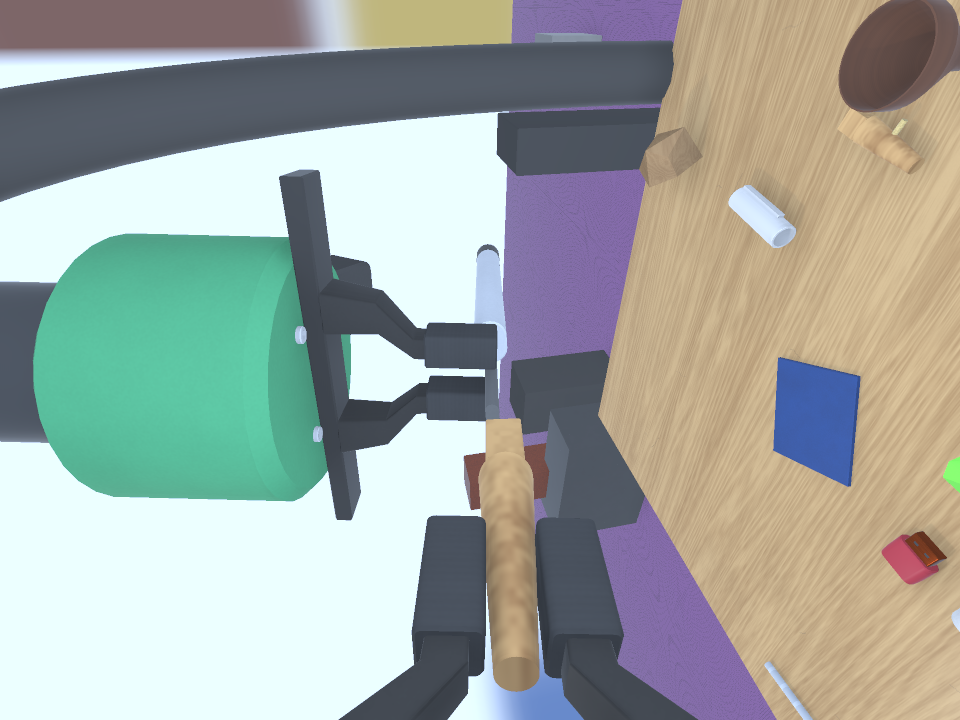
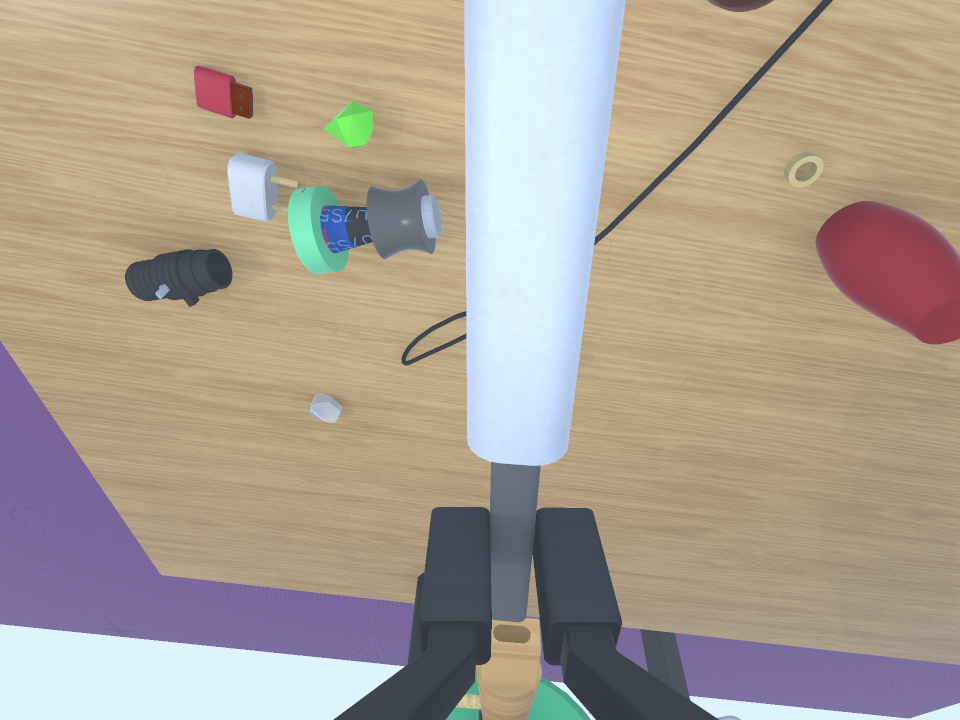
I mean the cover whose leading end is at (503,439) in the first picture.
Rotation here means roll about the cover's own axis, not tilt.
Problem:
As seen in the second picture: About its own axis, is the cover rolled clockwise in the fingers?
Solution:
Yes
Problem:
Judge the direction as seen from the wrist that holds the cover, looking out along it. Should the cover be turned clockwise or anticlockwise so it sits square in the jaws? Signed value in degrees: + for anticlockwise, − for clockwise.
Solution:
-4
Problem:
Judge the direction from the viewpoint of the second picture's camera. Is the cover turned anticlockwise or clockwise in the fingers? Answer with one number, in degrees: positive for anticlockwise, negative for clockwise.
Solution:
-4
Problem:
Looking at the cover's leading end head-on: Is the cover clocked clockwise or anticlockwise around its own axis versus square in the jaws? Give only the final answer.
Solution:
Clockwise
